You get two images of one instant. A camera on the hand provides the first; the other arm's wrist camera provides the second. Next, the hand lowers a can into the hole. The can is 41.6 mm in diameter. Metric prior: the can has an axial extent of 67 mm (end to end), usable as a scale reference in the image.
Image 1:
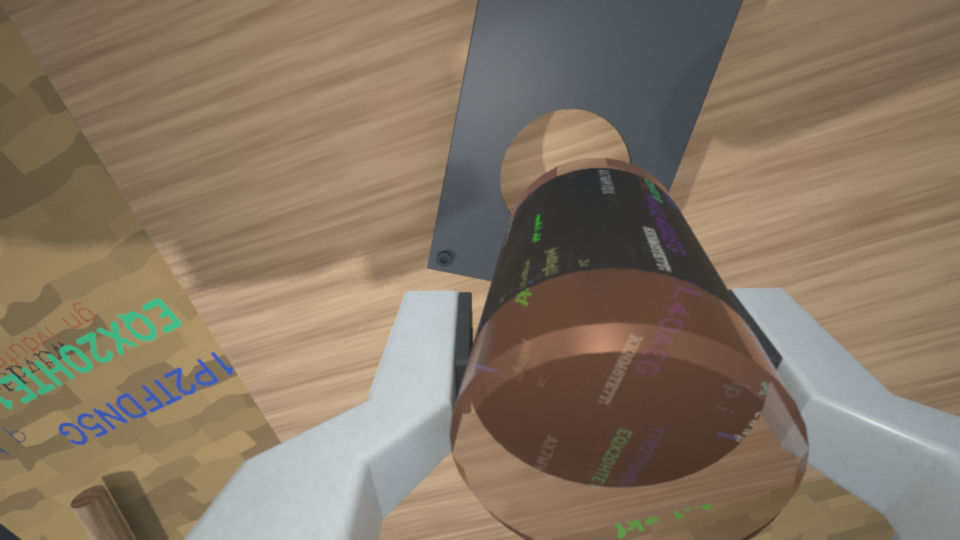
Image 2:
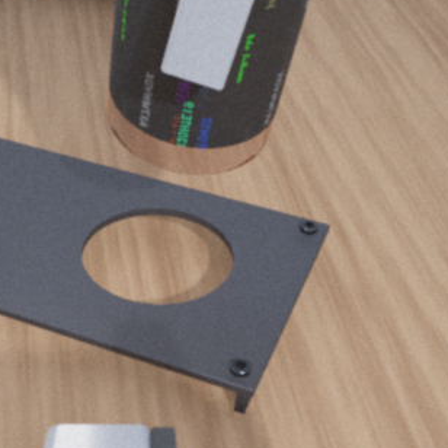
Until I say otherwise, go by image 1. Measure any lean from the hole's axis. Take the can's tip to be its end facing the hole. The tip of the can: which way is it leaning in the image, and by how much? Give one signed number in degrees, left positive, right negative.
-10°

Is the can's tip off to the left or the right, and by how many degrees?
The right, 10°

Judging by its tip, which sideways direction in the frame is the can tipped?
Right

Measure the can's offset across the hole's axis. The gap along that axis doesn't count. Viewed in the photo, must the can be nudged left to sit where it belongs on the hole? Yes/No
No

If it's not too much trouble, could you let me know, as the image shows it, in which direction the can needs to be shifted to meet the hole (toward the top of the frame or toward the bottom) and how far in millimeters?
Toward the top of the frame, 6.0 mm

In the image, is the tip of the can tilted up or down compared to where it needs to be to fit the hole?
up
